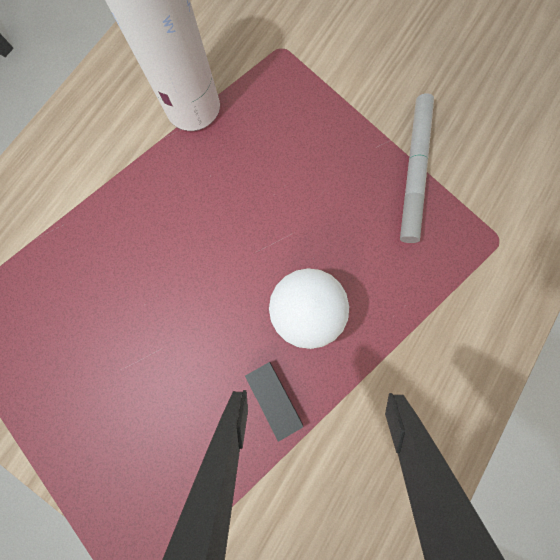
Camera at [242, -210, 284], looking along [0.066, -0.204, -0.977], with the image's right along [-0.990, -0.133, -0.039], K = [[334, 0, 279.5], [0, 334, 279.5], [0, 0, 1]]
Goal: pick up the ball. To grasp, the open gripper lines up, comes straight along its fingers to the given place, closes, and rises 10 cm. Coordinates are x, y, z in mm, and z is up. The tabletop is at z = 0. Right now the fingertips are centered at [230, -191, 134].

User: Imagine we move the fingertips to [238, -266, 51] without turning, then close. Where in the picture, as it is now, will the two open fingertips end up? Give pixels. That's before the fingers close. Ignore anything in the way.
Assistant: [267, 272] and [350, 273]

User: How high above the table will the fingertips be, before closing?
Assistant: 51 mm

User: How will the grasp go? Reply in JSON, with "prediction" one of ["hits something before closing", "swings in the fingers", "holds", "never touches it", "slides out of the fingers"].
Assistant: {"prediction": "slides out of the fingers"}

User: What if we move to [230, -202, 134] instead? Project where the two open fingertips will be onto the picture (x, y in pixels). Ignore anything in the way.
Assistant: [251, 374] and [388, 376]

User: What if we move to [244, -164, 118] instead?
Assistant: [212, 451] and [341, 454]
